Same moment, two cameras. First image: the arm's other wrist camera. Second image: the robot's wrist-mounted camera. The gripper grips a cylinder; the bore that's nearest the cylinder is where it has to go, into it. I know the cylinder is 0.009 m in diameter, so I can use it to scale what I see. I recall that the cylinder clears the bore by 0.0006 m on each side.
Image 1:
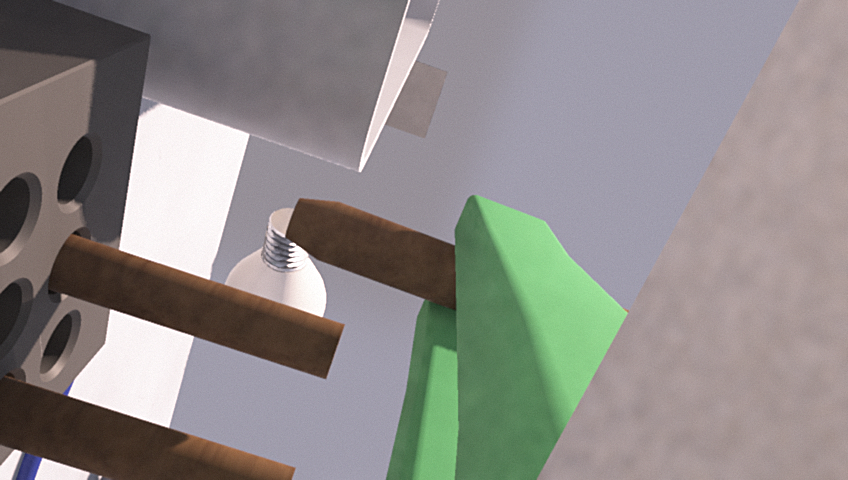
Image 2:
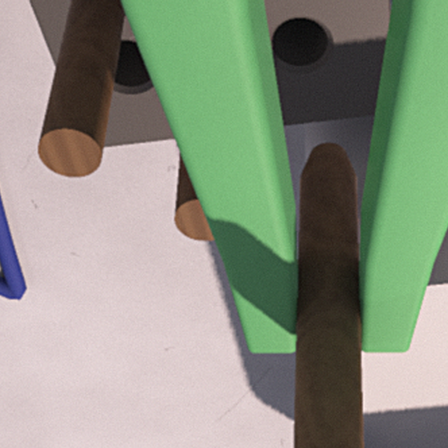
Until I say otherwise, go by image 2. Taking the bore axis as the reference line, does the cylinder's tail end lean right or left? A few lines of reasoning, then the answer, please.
Tip at [328, 156]
50 mm back along its center line: [328, 419]
If it were straight, that would be at [344, 414]
The difference has a component of 15.7 px left
At about 7.75 px/mm, that's 15.7 / 7.75 = 2.0 mm
Its tail end leans asin(2.0 / 50) = 2° that way, so its tip points right
=> left
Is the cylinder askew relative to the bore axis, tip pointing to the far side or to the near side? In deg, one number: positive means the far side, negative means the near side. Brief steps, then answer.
If it were straight, the cylinder would be seen about 41° from end-on
It's seen about 42° from end-on
Its tail end leans 42 - 41 = 1° to the far side, so its tip points to the near side
=> -1
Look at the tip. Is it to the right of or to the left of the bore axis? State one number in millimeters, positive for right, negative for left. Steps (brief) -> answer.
Tip at [328, 156], bore at [299, 45]
Gap along the axis ≈ 30.5 mm
Pushed straight in, it lands at [321, 45]
Its miss has a component of 21.6 px right
Scale that way ≈ 5.53 px/mm
Offset = 21.6 / 5.53 = 3.9 mm
=> 3.9
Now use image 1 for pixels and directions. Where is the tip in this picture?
[292, 217]
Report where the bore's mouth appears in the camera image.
[80, 172]
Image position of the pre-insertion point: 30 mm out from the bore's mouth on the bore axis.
[282, 240]
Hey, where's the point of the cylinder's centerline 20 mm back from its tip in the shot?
[422, 265]
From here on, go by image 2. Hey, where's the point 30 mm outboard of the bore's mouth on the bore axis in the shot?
[304, 155]
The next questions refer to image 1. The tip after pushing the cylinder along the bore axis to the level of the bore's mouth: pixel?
[85, 147]
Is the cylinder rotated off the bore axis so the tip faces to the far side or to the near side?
near side
